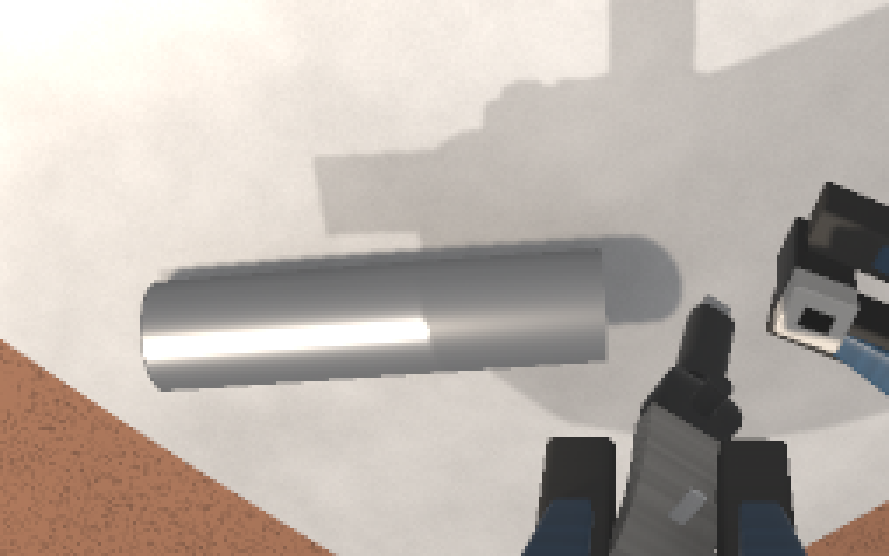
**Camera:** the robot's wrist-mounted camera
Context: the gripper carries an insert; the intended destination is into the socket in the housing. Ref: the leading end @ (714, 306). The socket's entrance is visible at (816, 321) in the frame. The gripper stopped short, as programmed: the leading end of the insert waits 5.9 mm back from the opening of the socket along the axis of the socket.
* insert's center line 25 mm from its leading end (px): (694, 403)
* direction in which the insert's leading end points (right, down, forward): [0.12, -0.54, 0.83]
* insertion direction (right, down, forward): [0.07, -0.56, 0.83]
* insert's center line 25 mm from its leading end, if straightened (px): (702, 405)
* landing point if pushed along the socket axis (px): (717, 286)
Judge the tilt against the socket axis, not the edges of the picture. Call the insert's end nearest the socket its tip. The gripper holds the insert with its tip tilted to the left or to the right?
The tip is tilted to the right.
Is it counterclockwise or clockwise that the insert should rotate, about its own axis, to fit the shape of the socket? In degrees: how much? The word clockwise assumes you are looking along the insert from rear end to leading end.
Hard to tell from this view: somewhere between 5.0° clockwise and 31.0° counterclockwise. A closer look or another angle would help.
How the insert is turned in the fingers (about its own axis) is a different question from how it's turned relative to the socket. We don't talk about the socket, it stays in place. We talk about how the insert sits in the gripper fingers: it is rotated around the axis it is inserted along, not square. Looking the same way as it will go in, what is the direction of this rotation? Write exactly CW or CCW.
CW
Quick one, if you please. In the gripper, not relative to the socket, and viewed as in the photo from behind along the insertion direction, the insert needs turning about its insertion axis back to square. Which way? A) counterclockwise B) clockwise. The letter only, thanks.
A
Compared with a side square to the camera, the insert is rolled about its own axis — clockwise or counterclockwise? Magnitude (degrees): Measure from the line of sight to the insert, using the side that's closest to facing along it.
Unclear from this view: somewhere between 31.0° clockwise and 5.0° counterclockwise. A closer look or another angle would help.
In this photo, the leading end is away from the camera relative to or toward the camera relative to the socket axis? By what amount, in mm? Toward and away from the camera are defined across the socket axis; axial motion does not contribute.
5.4 mm toward
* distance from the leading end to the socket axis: 16.5 mm
